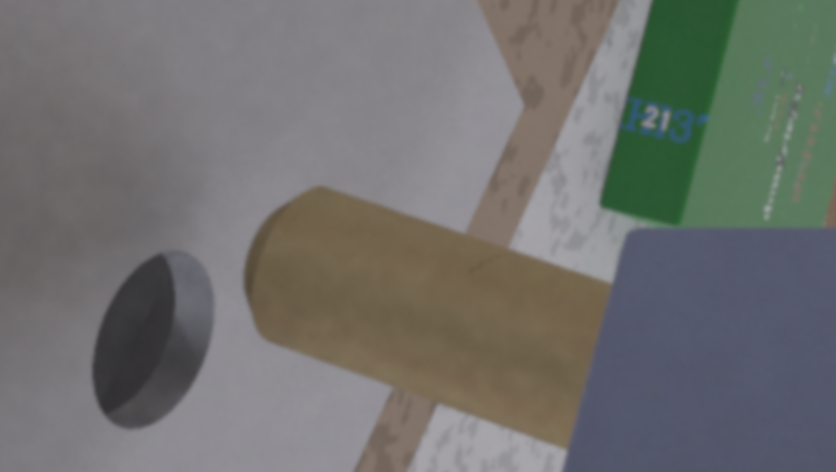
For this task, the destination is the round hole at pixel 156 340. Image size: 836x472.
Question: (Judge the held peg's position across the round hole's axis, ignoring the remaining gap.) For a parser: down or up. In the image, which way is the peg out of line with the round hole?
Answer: up

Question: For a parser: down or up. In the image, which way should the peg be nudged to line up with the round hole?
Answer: down

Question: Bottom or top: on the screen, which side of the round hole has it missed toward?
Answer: top

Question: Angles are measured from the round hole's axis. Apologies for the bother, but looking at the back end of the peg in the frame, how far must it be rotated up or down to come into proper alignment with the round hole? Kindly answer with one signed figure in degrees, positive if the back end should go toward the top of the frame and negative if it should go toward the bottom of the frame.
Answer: +3.4°

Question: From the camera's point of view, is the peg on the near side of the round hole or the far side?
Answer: The far side.

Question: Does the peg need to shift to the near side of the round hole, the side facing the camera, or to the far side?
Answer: near

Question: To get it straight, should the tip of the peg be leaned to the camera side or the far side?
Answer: Lean it 4.4° to the far side.

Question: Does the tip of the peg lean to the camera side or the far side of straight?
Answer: It leans to the camera side, by 4.4°.
